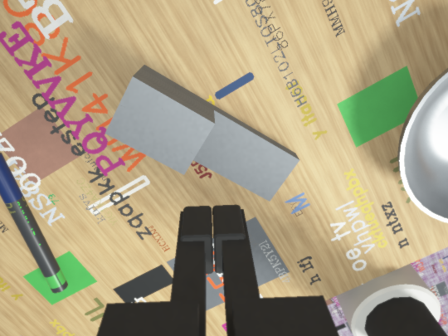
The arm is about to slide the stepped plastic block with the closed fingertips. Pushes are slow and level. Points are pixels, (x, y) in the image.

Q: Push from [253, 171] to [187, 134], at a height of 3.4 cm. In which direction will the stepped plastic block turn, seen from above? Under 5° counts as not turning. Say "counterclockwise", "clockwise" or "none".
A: none
